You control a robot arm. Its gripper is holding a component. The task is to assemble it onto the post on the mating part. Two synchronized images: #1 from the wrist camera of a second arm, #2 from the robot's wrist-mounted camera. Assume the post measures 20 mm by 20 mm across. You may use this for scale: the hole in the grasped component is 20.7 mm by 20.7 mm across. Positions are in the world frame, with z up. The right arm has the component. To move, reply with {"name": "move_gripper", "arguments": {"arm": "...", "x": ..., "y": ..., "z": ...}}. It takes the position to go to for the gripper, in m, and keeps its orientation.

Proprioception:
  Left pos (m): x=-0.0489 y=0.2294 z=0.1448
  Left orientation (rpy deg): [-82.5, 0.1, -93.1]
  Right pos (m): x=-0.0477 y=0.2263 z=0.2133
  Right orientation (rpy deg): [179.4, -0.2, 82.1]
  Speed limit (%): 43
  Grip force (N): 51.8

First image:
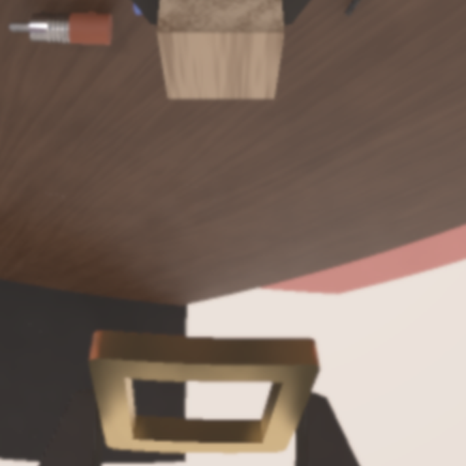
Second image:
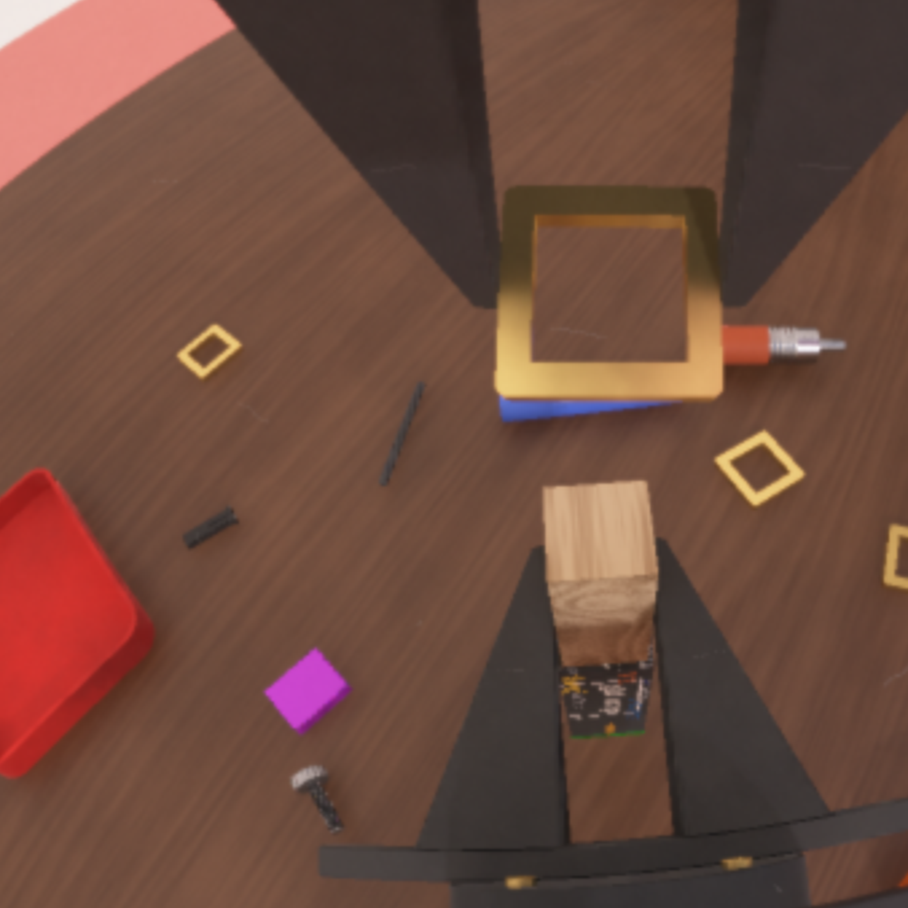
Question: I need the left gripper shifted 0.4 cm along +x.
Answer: {"name": "move_gripper", "arguments": {"arm": "left", "x": -0.0449, "y": 0.2294, "z": 0.1448}}
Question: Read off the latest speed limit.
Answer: 43%
